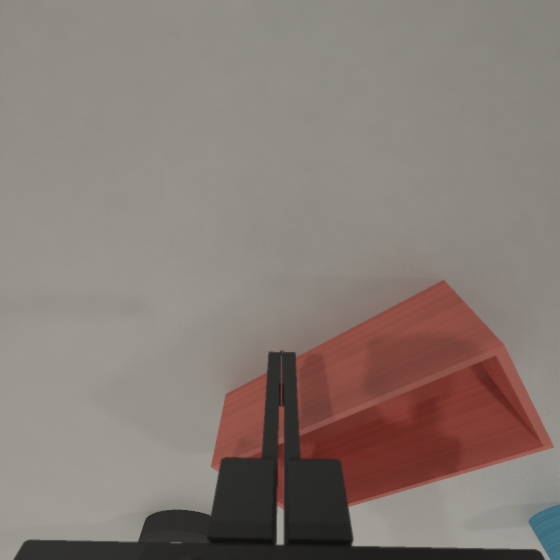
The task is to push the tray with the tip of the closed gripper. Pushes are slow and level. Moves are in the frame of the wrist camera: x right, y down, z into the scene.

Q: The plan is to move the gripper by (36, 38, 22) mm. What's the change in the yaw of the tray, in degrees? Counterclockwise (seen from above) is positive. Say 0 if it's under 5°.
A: 0

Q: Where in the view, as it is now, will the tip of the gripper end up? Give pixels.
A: (353, 423)

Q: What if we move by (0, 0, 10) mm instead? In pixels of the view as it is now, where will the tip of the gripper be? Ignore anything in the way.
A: (281, 356)
